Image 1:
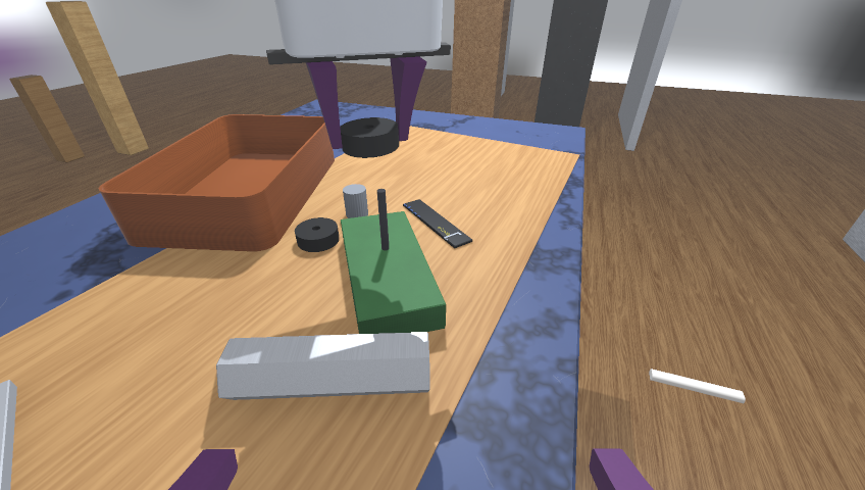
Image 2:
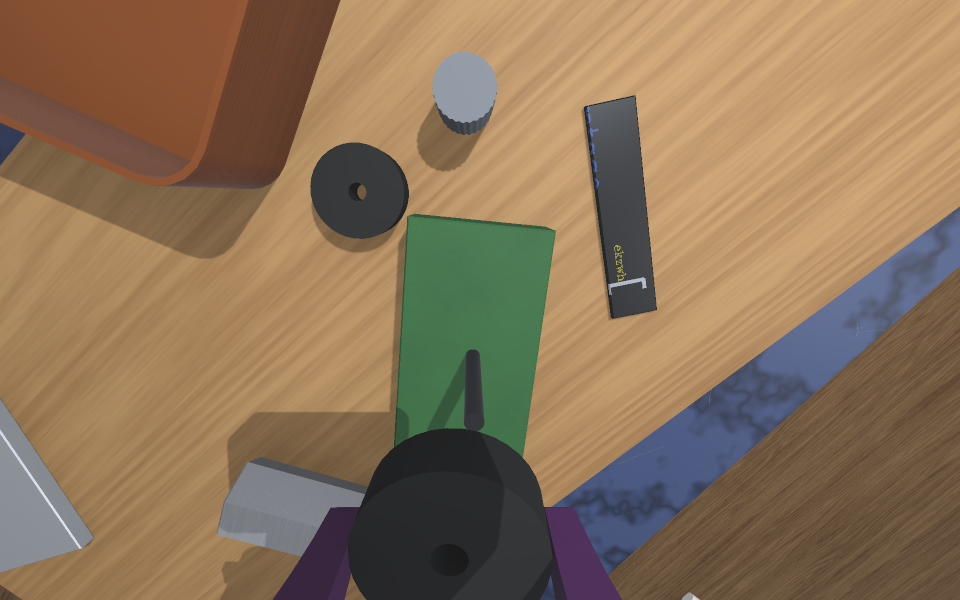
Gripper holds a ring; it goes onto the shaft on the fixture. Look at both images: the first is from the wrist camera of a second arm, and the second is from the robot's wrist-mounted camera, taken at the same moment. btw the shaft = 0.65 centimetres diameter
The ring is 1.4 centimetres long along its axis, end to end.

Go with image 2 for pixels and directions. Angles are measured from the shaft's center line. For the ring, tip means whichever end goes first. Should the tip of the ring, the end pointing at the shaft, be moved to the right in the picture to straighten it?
No

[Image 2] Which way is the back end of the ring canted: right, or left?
It's canted left.

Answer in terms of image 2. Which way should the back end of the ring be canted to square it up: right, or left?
It should be canted right.

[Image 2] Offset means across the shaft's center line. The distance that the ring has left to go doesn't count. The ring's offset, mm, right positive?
-4.8 mm

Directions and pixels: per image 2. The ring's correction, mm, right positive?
4.8 mm
